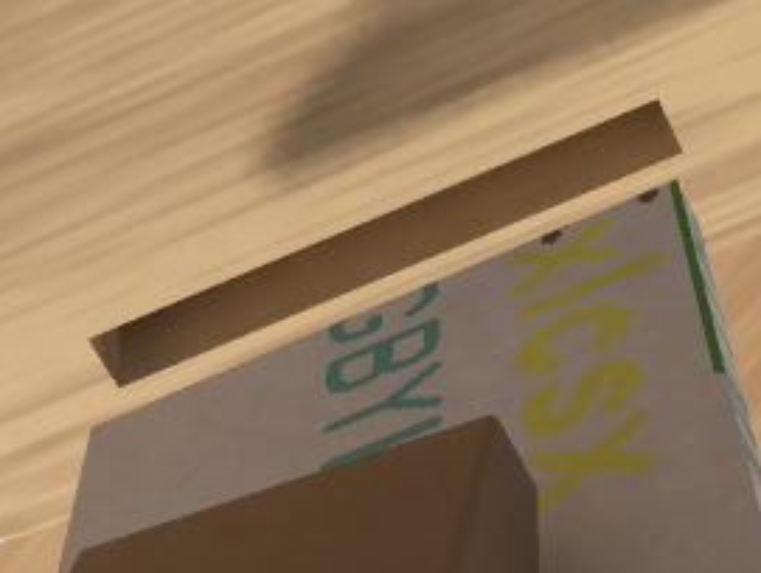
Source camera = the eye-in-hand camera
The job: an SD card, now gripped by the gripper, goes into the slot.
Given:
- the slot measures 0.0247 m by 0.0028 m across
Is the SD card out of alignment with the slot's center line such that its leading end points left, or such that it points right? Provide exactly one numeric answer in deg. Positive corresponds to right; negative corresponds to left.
4
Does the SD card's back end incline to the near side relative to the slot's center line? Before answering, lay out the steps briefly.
If it were straight, the SD card would be seen about 36° from end-on
It's seen about 26° from end-on
Its back end leans 36 - 26 = 10° to the near side, so its leading end points to the far side
Answer: yes
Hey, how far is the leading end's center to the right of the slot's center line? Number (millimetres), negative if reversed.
-0.1
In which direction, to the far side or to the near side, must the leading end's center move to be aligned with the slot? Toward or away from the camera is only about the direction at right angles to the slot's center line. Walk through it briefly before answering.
Leading end at (391, 325), slot at (382, 246)
Gap along the axis ≈ 6.5 mm
Pushed straight in, it lands at (378, 229)
Its miss has a component of 18.1 px to the near side
Scale that way ≈ 21.06 px/mm
Offset = 18.1 / 21.06 = 0.9 mm
Answer: far side
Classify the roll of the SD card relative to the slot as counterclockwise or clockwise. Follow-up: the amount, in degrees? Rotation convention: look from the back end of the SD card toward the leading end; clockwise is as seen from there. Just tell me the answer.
counterclockwise, 1°
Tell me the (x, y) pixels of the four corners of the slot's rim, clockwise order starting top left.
(87, 339), (657, 98), (683, 152), (119, 388)
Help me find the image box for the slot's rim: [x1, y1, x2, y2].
[87, 98, 683, 388]
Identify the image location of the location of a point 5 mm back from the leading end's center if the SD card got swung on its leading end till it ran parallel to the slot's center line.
(402, 407)
